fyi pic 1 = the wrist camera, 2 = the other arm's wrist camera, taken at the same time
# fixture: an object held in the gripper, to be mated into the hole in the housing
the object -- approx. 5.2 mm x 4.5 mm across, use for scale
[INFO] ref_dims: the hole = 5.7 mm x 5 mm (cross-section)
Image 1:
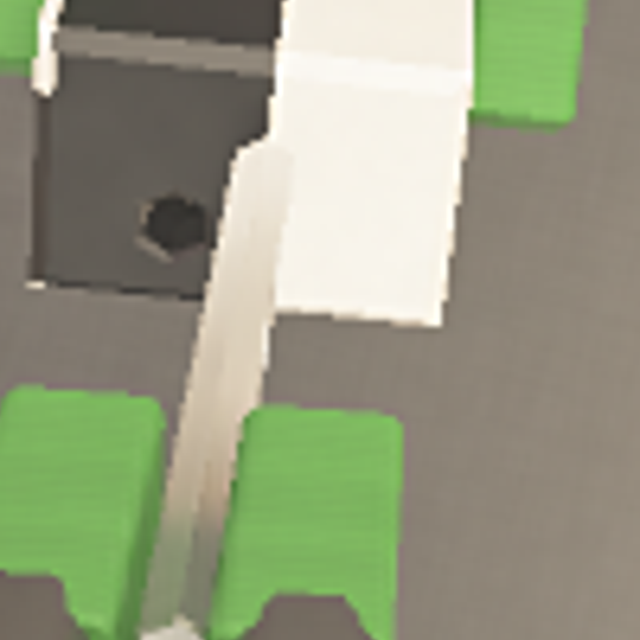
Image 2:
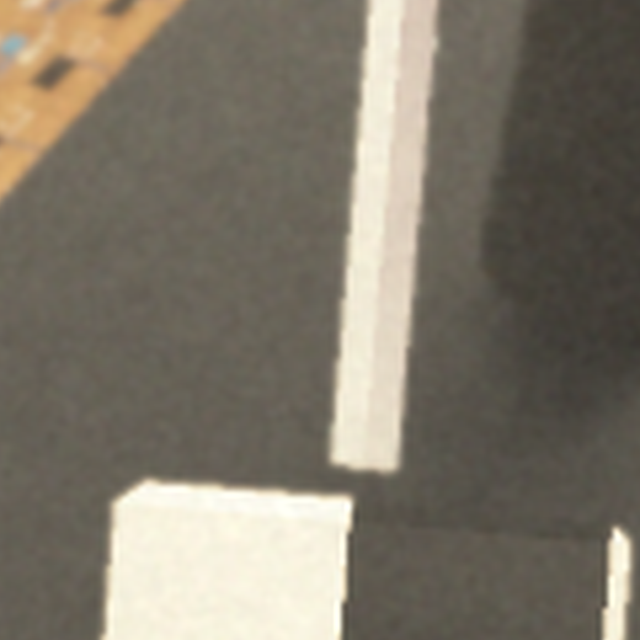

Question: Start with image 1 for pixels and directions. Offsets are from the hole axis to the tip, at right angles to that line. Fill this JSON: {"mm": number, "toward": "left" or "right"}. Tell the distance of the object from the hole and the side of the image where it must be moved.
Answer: {"mm": 6, "toward": "left"}
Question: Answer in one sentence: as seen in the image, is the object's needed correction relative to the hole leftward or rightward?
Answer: Its needed correction is leftward.
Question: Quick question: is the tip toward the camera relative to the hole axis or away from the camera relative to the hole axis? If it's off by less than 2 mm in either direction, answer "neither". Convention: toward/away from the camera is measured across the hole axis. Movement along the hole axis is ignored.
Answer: Toward
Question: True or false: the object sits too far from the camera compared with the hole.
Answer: False
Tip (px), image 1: x=265, y=166
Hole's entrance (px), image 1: x=173, y=227
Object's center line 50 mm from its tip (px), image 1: x=201, y=515
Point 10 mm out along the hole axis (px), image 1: x=159, y=288
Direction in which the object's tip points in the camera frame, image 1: [0.01, -0.50, 0.86]
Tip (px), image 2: x=364, y=468
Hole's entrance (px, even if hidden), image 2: x=464, y=521
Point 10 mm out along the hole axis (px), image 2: x=475, y=387
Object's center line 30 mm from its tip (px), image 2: x=401, y=36
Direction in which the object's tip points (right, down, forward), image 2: [-0.09, 0.99, 0.05]
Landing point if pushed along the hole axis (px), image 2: x=361, y=506
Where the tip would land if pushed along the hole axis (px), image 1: x=267, y=151
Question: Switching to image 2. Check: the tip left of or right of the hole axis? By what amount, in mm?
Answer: Left, 7 mm
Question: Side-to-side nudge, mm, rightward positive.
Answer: 7 mm
